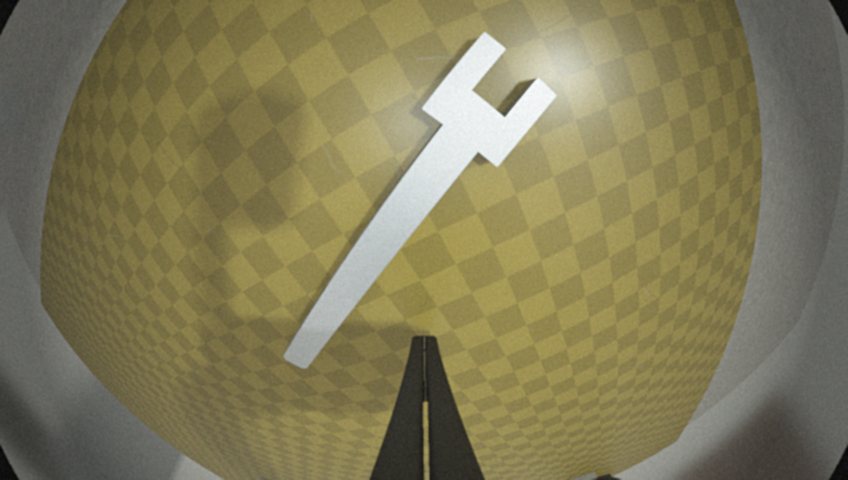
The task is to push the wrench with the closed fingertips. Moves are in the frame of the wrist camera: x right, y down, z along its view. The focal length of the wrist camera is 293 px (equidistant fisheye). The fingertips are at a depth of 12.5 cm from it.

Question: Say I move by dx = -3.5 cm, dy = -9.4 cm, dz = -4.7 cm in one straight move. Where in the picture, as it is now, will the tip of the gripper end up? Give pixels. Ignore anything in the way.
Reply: (314, 79)

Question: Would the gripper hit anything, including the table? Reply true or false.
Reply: true

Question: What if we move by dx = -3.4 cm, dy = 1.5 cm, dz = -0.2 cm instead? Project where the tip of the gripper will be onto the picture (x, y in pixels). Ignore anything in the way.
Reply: (351, 368)
